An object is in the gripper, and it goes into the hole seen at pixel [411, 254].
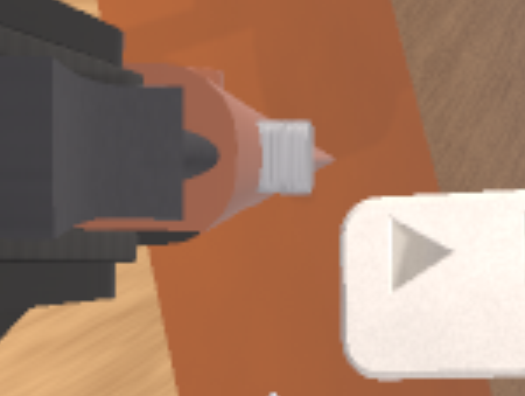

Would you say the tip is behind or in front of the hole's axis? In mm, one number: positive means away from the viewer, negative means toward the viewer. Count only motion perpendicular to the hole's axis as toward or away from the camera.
0.0
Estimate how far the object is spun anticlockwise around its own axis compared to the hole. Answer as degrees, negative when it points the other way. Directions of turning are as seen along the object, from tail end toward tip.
-4
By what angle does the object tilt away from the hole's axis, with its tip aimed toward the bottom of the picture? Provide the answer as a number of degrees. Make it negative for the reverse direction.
-4
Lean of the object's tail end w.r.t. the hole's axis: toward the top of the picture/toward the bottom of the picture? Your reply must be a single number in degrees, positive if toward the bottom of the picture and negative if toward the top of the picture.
4
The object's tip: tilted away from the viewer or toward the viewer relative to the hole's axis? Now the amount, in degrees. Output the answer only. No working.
12° away
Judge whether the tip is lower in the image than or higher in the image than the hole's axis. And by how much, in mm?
10.4 mm higher
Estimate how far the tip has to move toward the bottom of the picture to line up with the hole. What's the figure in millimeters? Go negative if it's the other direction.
10.4
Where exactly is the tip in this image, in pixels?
[281, 158]
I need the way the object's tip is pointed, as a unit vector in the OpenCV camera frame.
[0.01, -0.05, 1.00]
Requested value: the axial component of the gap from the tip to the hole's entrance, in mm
61.8
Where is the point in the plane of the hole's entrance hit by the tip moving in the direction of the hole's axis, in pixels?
[422, 198]
